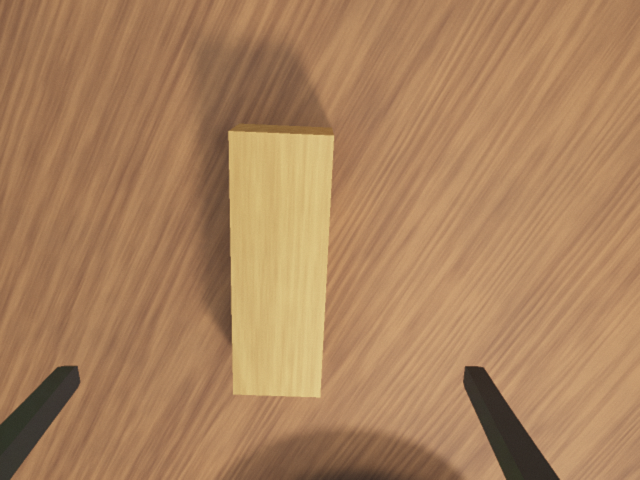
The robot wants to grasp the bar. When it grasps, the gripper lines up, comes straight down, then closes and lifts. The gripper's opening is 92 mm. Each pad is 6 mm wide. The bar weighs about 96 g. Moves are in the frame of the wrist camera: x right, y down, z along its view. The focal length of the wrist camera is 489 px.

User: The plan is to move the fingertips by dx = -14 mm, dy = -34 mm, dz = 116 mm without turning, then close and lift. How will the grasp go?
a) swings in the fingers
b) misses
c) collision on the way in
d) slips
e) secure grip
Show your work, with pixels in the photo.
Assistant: Open fingertips: (168, 235) and (362, 236)
Their height above the table: 11 mm
Way in: clear.
The fingers overlap it by 18 mm from their tips.
Width at the pads: 42 mm
Once gripped, the pads press on it head-on.
Weight: about 96 g
Center of mass: (281, 264), 14 mm horizontally from the middle of where it's gripped
The pads can hold that.
Answer: e

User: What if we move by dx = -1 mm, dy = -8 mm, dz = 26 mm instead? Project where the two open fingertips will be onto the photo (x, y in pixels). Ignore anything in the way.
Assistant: (120, 322) and (435, 323)

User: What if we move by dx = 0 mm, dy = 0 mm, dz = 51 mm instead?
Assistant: (152, 333) and (420, 333)

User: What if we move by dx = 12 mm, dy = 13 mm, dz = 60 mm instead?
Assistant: (193, 365) and (447, 365)

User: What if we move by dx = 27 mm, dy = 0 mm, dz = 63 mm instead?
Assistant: (236, 327) and (487, 327)

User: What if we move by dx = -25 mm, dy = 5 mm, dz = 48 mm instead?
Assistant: (73, 351) and (347, 351)

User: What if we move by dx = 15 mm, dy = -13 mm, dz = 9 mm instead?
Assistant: (155, 312) and (511, 312)

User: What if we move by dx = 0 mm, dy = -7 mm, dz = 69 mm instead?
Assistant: (168, 306) and (410, 306)
